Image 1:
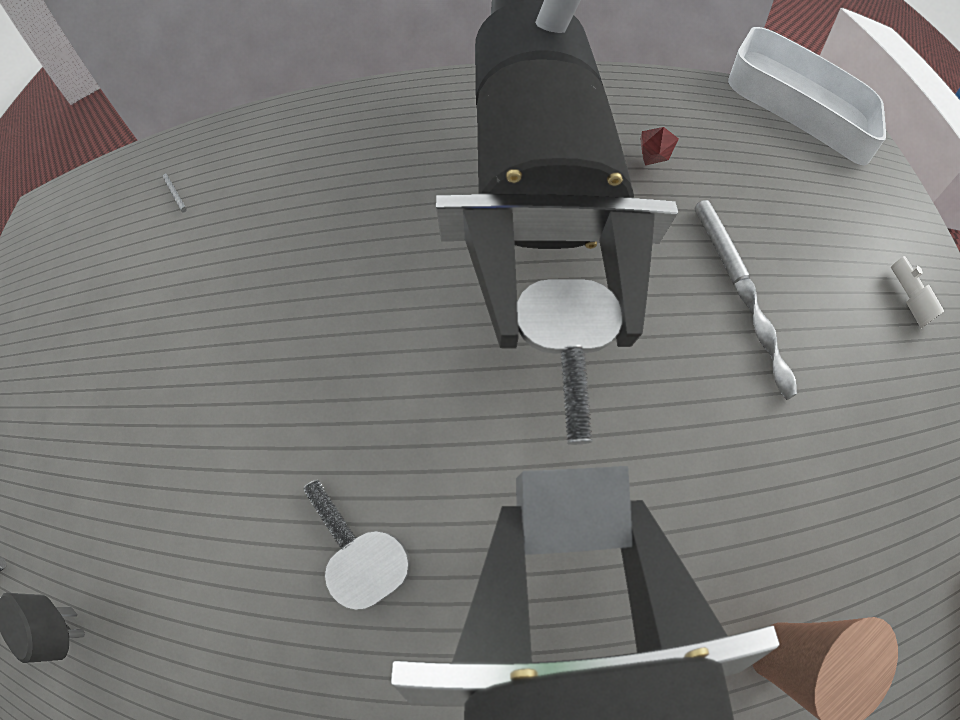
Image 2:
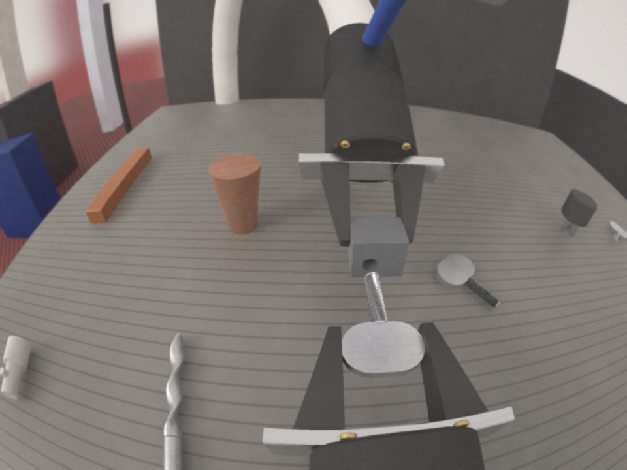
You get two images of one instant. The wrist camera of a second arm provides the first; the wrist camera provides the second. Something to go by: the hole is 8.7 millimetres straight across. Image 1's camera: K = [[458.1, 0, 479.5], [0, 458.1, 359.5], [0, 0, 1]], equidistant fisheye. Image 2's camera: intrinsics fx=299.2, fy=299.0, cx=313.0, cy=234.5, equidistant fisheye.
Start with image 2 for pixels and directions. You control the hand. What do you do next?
It's lined up and straight, so push it straight in.
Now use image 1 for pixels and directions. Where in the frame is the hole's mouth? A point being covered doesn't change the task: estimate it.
(581, 472)
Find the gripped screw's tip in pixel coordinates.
(579, 442)
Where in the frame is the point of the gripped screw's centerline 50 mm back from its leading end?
(566, 291)
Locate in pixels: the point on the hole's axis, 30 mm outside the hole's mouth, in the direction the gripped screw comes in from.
(574, 375)
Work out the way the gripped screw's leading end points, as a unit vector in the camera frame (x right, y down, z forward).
[0.02, 0.94, -0.33]
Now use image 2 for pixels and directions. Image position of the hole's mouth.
(370, 264)
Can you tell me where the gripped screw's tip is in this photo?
(372, 277)
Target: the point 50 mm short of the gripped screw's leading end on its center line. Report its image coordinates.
(385, 367)
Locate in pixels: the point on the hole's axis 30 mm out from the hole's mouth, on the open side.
(377, 310)
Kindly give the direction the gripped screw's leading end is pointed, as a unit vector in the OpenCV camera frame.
[0.02, -0.62, 0.79]
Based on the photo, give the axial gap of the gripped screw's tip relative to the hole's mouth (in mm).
8.9 mm
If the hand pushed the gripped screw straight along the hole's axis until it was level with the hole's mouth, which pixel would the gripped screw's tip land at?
(370, 264)
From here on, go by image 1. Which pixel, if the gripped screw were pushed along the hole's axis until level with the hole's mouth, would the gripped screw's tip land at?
(581, 472)
